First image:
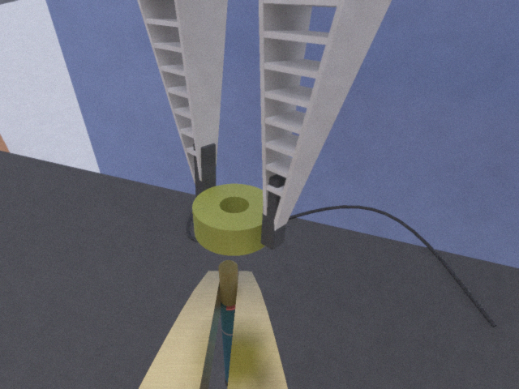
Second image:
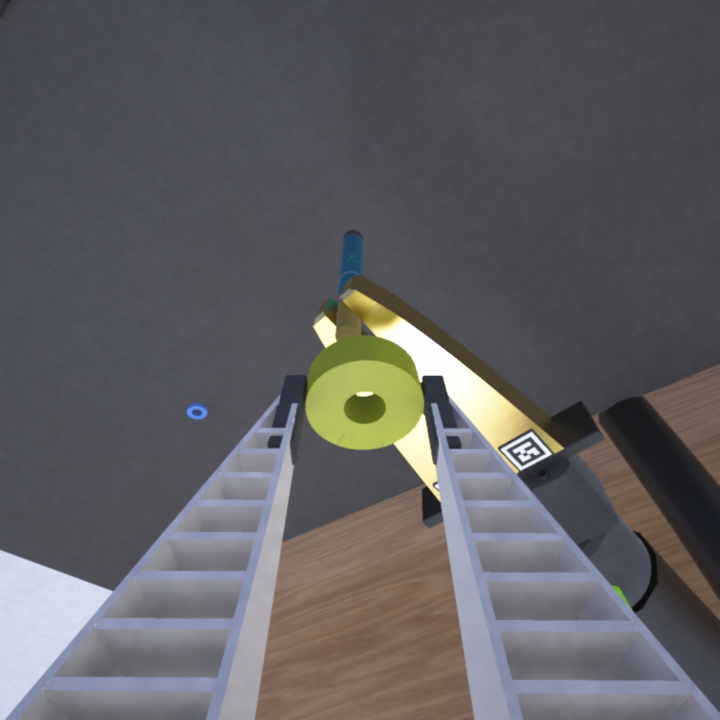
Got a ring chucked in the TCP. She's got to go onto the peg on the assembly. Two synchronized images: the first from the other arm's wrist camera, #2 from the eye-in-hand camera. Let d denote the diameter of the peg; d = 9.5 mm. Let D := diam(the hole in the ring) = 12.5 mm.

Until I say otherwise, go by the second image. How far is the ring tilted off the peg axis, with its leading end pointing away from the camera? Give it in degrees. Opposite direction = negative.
0.0
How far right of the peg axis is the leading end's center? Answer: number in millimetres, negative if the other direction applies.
6
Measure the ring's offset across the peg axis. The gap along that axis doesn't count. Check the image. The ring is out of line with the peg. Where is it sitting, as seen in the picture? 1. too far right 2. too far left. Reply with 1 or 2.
1
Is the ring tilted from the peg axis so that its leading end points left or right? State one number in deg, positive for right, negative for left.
-2.1
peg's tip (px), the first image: (227, 263)
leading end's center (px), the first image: (234, 229)
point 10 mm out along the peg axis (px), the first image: (227, 247)
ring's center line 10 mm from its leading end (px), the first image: (234, 210)
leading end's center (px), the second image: (363, 380)
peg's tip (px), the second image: (347, 339)
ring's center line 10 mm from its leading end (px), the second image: (364, 401)
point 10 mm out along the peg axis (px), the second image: (346, 355)
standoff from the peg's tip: 24 mm
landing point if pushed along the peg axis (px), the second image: (363, 339)
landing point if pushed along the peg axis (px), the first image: (235, 269)
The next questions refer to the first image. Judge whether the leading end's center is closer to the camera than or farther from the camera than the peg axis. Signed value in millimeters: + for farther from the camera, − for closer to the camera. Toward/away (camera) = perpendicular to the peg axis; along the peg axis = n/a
-4
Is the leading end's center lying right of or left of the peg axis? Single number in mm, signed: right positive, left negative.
4
